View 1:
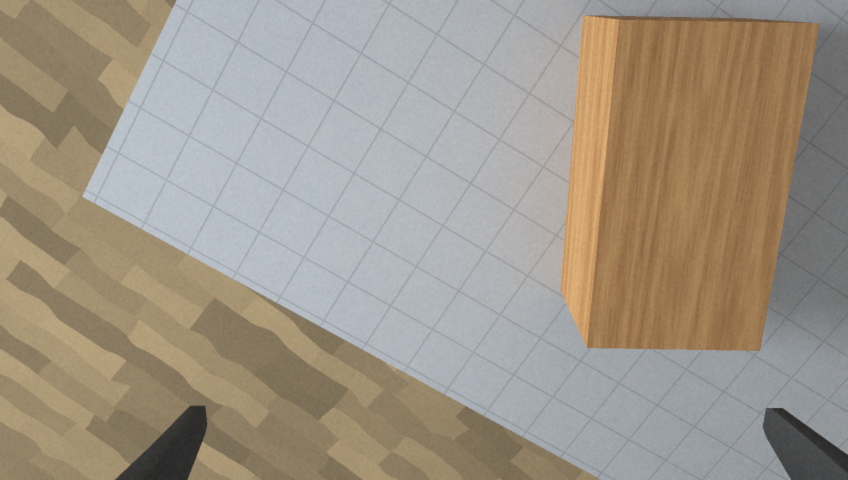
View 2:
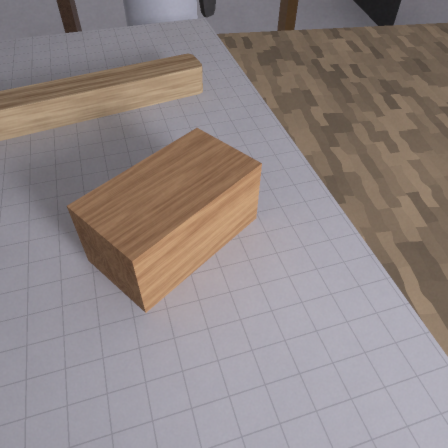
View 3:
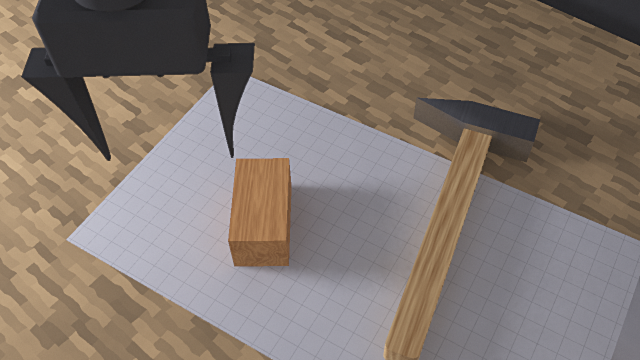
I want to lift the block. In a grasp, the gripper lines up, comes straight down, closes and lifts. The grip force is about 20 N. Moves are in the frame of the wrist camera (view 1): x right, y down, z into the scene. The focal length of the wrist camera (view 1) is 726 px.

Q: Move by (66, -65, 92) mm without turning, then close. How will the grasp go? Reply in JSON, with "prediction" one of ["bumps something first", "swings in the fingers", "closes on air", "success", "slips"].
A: {"prediction": "success"}

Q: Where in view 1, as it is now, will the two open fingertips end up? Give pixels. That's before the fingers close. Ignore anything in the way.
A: (526, 116) and (843, 117)

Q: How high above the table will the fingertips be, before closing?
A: 14 mm

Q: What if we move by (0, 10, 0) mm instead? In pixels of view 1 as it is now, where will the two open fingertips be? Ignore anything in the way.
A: (206, 476) and (764, 478)
